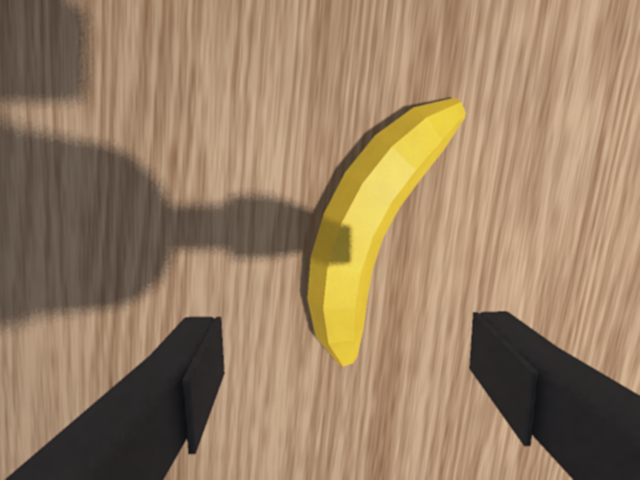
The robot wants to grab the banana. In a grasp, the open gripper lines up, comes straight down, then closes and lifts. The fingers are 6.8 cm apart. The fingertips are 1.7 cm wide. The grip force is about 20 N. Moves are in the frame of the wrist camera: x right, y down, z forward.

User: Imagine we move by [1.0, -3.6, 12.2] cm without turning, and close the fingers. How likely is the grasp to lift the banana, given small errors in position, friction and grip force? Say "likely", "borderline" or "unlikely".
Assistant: borderline
